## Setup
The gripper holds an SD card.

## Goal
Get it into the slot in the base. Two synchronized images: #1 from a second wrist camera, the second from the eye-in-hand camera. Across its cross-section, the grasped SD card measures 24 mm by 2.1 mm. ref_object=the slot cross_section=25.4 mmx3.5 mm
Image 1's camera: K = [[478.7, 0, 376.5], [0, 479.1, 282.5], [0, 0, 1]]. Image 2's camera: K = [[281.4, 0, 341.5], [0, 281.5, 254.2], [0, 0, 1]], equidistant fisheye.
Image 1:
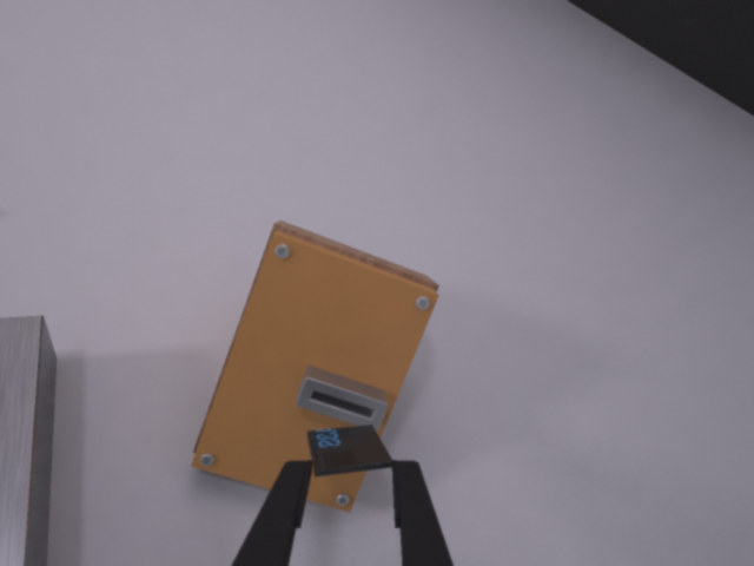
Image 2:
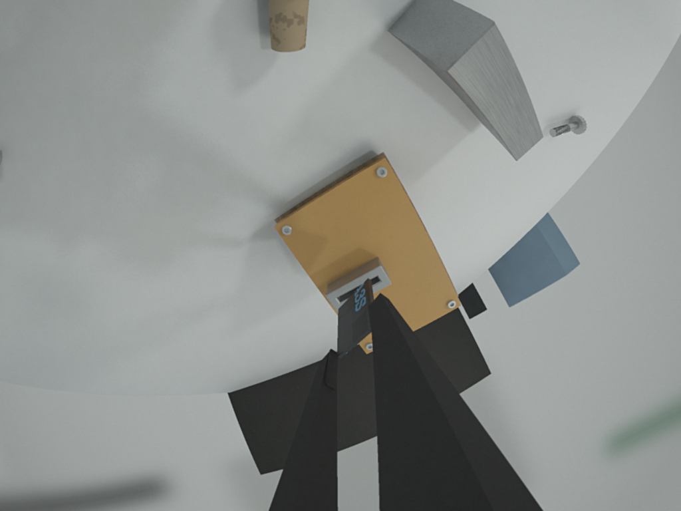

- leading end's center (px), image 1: (339, 430)
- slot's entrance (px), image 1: (342, 405)
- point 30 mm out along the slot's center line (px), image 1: (344, 443)
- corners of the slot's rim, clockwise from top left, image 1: (313, 391), (374, 411), (371, 418), (310, 399)
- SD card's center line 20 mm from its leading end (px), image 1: (348, 452)
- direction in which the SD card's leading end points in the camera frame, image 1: [-0.22, -0.06, 0.97]
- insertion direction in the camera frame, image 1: [-0.10, -0.17, 0.98]
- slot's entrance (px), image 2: (358, 290)
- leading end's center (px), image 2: (354, 294)
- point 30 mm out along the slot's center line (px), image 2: (360, 321)
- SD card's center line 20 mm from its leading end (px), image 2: (355, 322)
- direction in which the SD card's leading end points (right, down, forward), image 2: [0.01, -0.49, 0.87]
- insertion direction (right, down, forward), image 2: [0.02, -0.35, 0.94]
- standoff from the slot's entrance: 12 mm
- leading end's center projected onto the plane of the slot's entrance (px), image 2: (353, 284)
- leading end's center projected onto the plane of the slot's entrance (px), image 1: (339, 415)

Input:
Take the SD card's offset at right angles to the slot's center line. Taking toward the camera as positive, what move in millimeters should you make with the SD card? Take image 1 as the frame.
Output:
4 mm

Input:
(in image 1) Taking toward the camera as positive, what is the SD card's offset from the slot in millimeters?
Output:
-4 mm

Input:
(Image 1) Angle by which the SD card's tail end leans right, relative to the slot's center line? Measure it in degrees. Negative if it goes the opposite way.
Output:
7.3

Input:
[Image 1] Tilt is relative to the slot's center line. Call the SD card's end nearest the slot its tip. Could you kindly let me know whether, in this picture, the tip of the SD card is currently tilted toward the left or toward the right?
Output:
The tip is tilted toward the left.

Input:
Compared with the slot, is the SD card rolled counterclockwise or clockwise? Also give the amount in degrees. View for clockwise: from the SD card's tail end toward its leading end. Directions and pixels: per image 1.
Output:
21.5° counterclockwise

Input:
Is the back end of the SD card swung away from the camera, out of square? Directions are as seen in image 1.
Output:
No

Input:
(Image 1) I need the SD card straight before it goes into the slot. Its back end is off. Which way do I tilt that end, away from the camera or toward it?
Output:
Away from the camera.

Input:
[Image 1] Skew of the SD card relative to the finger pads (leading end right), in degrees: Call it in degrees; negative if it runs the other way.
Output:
-12.6
